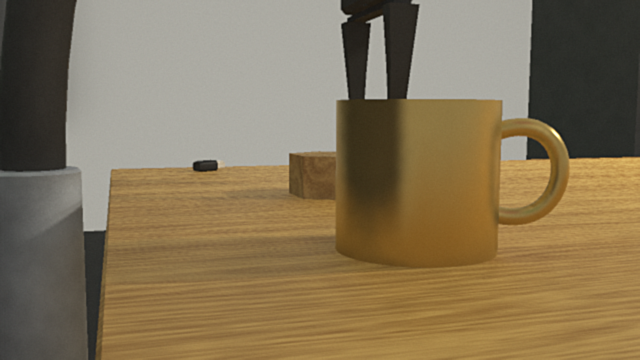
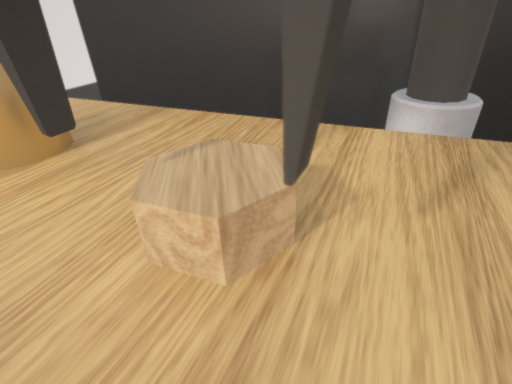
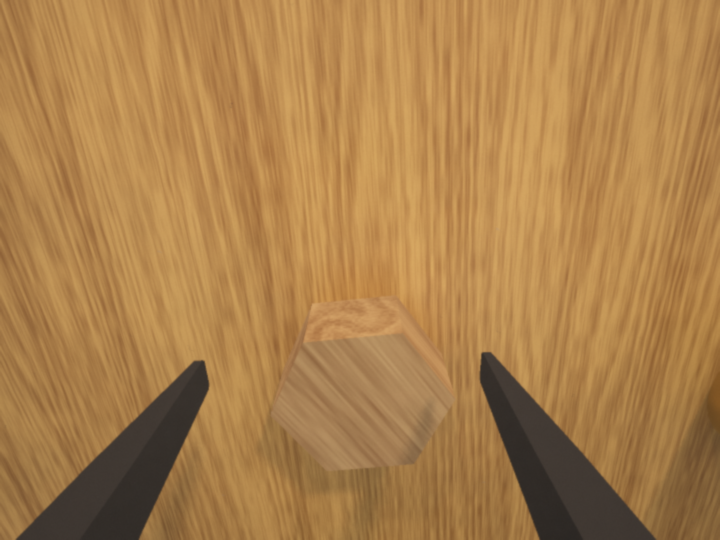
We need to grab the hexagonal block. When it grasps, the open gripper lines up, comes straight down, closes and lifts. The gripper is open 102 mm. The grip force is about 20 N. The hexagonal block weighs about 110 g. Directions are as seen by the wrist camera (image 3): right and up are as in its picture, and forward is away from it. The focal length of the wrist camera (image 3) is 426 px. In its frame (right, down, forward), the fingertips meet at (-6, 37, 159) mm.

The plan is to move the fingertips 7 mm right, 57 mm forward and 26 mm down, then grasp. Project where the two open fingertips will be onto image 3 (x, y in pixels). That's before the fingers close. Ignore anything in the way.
(260, 397) and (461, 391)

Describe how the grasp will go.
It's held firmly, and lifts cleanly.
